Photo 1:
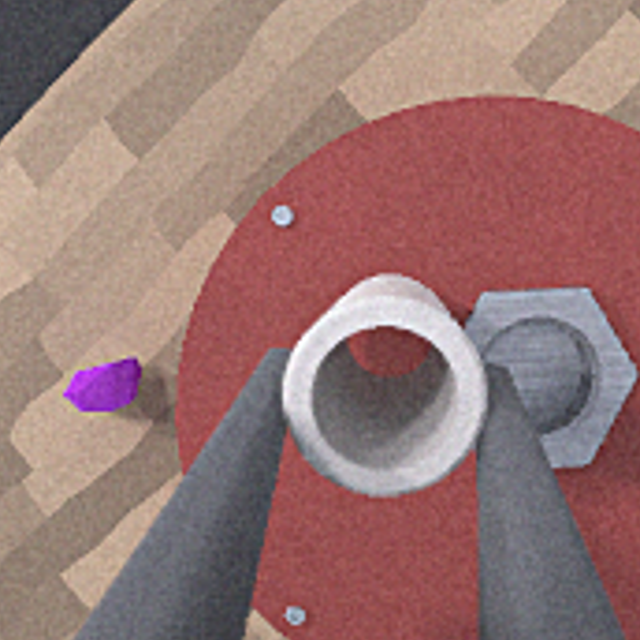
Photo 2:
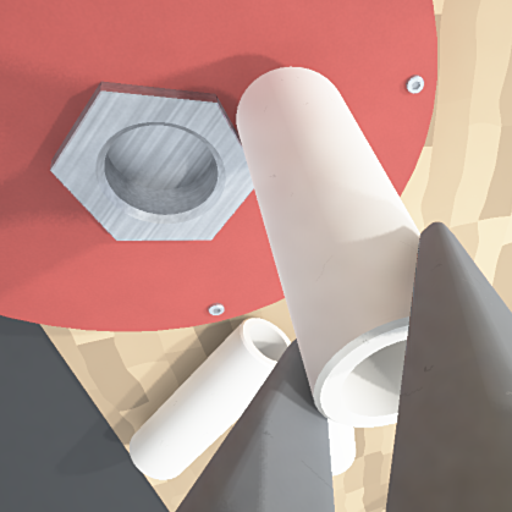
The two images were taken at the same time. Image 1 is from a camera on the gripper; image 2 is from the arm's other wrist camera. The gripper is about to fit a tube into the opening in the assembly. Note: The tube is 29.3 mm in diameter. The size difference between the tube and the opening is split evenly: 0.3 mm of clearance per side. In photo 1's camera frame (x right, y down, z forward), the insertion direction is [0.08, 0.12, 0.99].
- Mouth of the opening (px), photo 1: (538, 381)
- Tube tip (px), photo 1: (390, 334)
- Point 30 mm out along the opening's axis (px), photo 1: (560, 402)
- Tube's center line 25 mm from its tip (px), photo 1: (389, 346)
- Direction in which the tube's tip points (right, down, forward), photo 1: [0.08, 0.12, 0.99]
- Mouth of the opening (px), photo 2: (163, 176)
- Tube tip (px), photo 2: (292, 120)
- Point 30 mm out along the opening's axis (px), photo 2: (170, 242)
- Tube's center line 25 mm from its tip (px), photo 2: (314, 171)
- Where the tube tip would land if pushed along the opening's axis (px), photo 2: (285, 104)
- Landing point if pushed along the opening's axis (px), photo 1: (390, 330)
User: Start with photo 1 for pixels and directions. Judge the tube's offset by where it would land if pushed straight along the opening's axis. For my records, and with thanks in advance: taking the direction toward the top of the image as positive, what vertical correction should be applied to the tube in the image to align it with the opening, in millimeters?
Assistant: -13.8 mm
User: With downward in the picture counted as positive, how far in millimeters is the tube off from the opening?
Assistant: -13.8 mm
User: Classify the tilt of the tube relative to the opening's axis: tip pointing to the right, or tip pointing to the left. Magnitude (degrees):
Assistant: 0°
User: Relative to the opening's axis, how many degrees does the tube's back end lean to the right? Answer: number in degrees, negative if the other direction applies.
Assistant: 0
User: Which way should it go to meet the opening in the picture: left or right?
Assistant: Right
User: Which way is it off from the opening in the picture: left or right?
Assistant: Left
